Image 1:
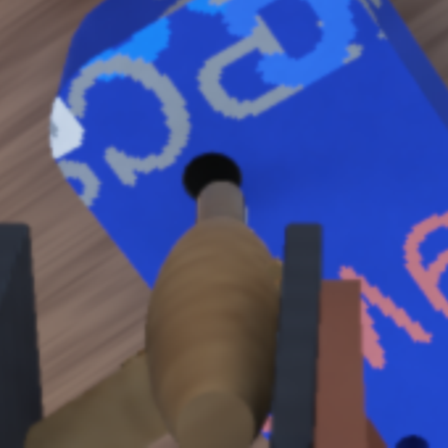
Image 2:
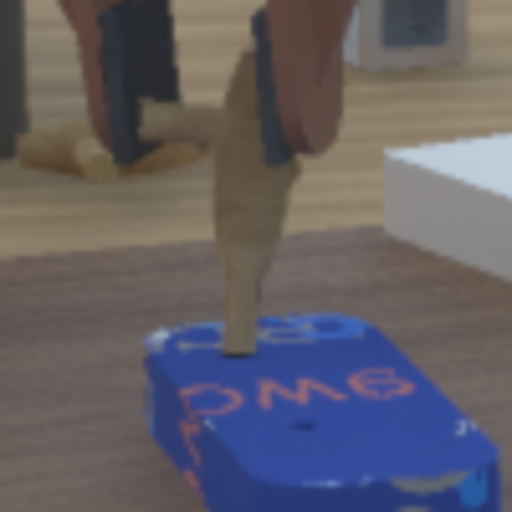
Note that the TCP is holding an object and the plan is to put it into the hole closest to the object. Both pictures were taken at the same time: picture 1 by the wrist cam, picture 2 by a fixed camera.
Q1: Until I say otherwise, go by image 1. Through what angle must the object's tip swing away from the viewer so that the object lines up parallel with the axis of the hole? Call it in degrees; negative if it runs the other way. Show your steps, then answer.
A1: If it were straight, the object would be seen about 33° from end-on
It's seen about 19° from end-on
Its tail end leans 33 - 19 = 14° toward the viewer, so its tip points away from the viewer
Answer: -14
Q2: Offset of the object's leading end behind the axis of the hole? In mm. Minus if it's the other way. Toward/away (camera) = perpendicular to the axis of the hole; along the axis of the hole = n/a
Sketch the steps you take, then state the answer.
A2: Image 1: tip at (221, 204), hole at (212, 178)
Image 2: tip at (238, 352), hole at (238, 352)
Let g be the gap along the axis, d the offset away from image 1's camera, and s the offset to the right in image 1
s ≈ 0.8 mm
In image 1 it looks 1.9 mm out along the axis: 0.54 g + 0.84 d - 0.01 s = 1.9
In image 2 it looks 0.0 mm out along the axis: 0.96 g - 0.26 d - 0.11 s = 0.0
Solving: g = 0.6 mm, d = 1.9 mm
Answer: 1.9
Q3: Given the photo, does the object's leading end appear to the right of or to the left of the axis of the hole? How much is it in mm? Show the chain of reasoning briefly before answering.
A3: Tip at (221, 204), hole at (212, 178)
Gap along the axis ≈ 0.6 mm
Pushed straight in, it lands at (221, 200)
Its miss has a component of 10.3 px to the right
Scale that way ≈ 12.64 px/mm
Offset = 10.3 / 12.64 = 0.8 mm
Answer: 0.8 mm right
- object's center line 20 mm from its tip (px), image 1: (218, 307)
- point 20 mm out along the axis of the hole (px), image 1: (202, 348)
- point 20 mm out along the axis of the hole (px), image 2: (233, 191)
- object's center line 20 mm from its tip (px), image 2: (251, 186)
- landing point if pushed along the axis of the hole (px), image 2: (239, 357)
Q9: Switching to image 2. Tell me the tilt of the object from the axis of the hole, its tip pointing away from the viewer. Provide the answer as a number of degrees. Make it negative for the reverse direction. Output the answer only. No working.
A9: -13
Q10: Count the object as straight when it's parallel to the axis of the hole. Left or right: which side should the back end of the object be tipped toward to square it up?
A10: Left
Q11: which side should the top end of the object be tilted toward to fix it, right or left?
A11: left
